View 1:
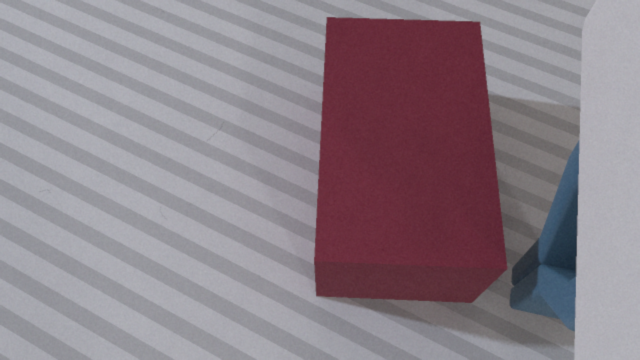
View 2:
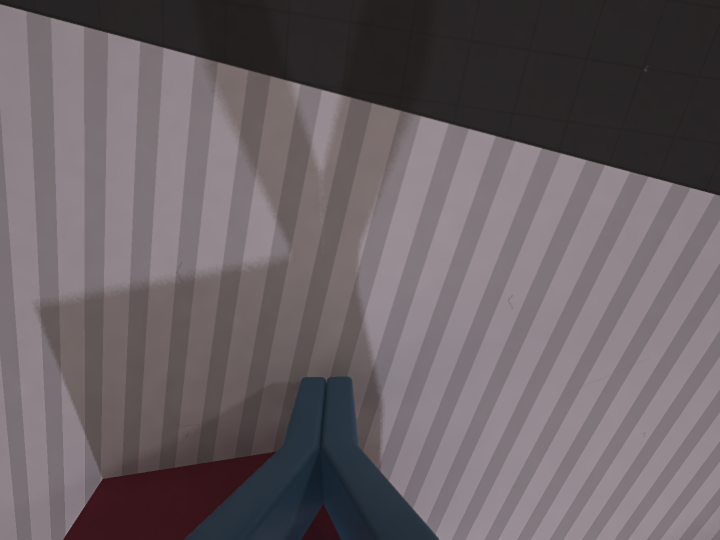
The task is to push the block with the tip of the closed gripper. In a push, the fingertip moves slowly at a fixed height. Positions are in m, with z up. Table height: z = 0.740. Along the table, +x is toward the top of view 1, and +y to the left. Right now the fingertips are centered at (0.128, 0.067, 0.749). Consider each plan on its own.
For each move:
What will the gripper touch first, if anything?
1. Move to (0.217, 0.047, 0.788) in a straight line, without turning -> Nothing
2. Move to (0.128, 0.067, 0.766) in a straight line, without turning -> Nothing
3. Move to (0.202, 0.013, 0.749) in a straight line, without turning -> Nothing
